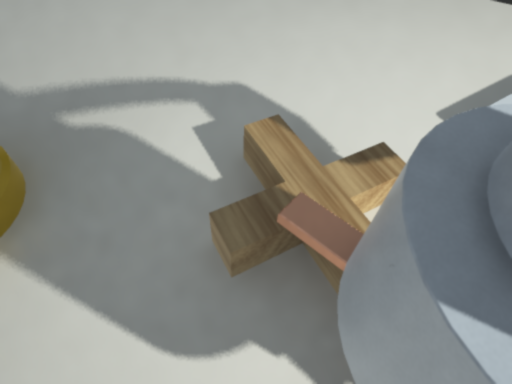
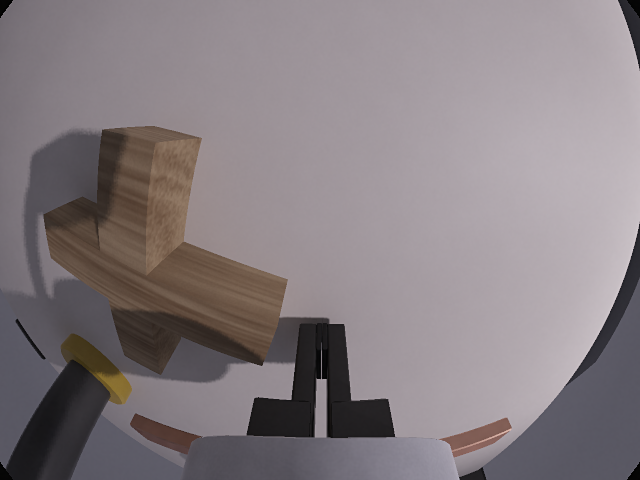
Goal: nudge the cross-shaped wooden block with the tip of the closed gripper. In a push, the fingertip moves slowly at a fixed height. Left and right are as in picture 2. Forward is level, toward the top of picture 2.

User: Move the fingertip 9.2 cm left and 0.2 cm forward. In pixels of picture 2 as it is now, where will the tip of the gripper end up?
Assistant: (154, 320)

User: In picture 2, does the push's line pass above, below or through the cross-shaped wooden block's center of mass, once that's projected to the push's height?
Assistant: Below it

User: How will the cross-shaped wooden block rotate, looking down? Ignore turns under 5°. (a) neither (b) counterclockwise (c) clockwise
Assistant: c

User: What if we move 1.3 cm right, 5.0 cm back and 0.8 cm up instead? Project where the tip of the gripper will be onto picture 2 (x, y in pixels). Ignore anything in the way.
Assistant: (342, 403)
